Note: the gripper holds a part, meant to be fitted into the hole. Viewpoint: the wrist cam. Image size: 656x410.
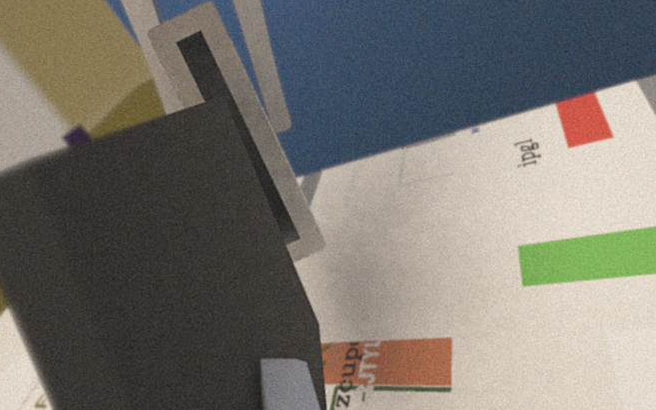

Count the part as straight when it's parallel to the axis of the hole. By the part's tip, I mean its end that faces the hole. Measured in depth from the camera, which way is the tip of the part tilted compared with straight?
Away from the camera
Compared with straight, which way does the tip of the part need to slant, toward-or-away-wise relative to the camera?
Toward the camera
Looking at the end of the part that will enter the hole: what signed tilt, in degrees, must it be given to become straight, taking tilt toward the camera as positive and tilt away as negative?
6°
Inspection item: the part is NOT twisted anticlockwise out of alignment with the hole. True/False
True
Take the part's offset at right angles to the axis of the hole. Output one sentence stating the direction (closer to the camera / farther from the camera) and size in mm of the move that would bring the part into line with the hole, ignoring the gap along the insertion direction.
Move it 17.0 mm closer to the camera.
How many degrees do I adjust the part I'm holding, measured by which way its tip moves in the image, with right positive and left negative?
-8°
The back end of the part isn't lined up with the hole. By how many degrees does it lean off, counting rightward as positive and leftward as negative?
-8°
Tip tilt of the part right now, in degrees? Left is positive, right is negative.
-8°
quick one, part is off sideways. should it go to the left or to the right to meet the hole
to the left
